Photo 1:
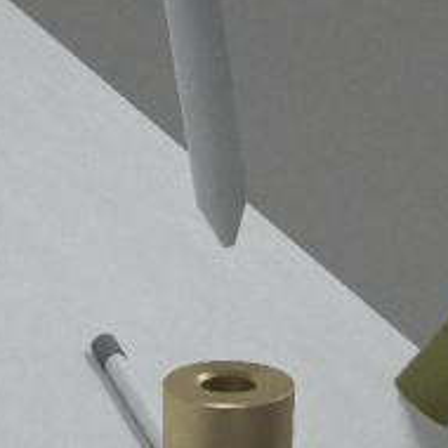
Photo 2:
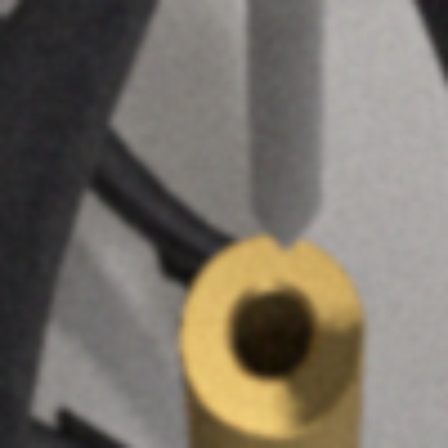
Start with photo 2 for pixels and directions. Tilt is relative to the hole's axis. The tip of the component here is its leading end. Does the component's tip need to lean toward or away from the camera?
It needs to lean away from the camera.
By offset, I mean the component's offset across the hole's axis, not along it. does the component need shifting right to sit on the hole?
no
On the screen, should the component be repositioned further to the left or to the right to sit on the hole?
It should be repositioned further to the left.
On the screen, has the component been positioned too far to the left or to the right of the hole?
It has been positioned too far to the right.
